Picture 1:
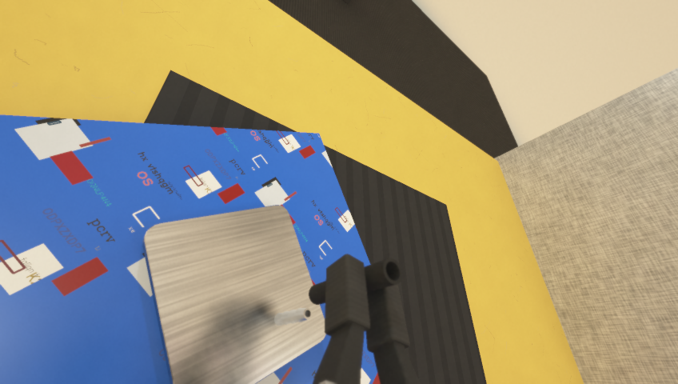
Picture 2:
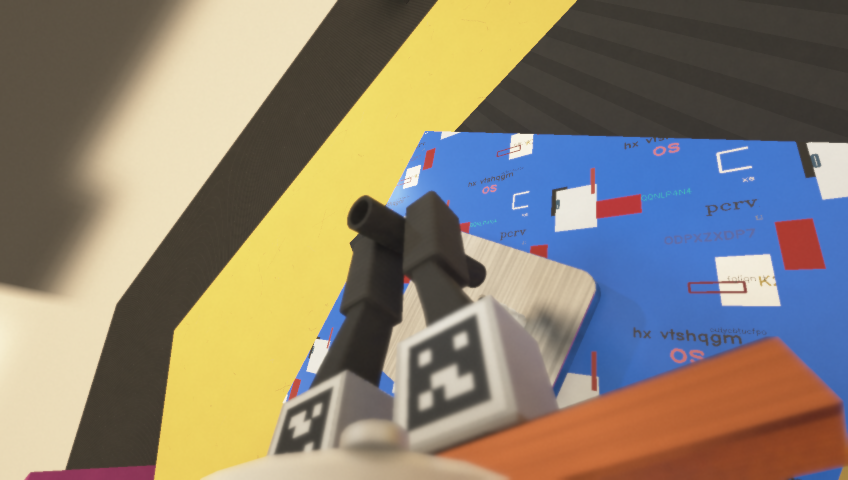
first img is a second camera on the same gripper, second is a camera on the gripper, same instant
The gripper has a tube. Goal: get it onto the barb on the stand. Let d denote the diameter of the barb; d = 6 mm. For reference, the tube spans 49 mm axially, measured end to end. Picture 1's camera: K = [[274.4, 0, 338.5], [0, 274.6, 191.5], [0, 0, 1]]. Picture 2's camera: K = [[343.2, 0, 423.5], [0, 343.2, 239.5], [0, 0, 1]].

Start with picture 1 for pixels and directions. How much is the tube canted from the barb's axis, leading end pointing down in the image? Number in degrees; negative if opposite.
1
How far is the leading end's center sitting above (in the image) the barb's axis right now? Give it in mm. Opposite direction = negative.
7.0
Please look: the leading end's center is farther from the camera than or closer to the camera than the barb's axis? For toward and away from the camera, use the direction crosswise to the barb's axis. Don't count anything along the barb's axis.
farther
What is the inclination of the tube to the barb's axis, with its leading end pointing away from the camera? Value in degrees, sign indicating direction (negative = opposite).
2
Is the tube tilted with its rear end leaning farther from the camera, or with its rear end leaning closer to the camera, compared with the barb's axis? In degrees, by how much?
closer, 2°
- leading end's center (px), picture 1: (316, 294)
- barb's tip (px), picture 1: (307, 313)
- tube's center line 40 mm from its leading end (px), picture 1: (374, 276)
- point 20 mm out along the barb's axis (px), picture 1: (334, 308)
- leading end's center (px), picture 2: (475, 275)
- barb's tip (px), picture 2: (481, 301)
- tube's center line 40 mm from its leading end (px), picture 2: (388, 228)
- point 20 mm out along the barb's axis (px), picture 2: (445, 282)
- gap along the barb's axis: 1.1 mm
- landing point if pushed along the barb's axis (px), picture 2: (476, 276)
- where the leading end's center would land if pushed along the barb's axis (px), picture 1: (315, 294)
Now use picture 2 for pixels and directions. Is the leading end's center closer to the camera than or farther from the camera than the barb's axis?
farther
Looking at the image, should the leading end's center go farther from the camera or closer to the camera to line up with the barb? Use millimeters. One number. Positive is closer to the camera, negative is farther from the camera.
6.3
